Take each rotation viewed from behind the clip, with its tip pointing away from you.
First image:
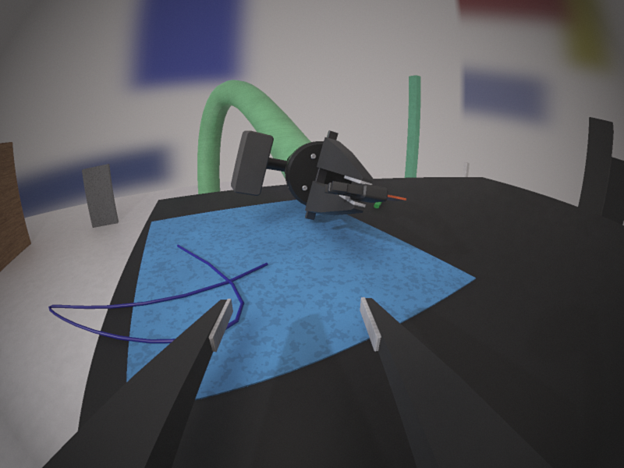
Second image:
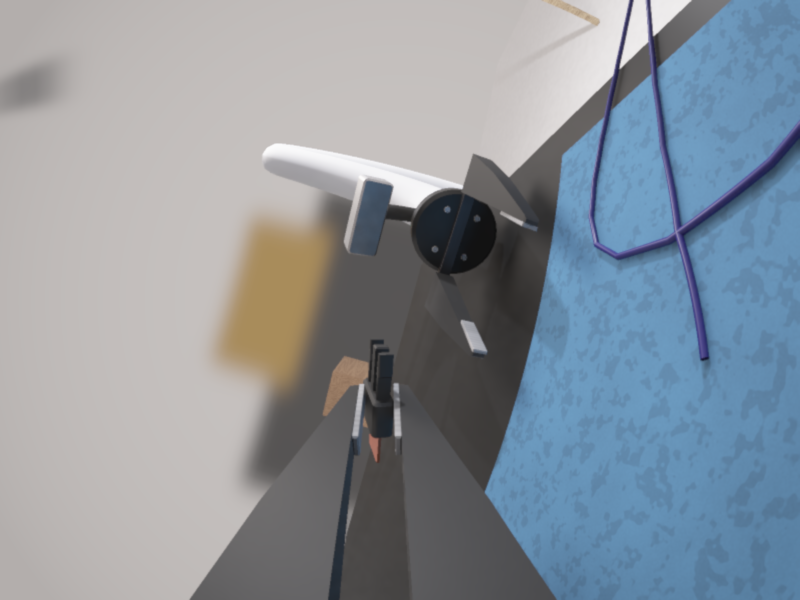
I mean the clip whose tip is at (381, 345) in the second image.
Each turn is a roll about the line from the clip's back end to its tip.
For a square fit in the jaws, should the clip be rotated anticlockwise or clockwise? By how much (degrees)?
14 degrees anticlockwise
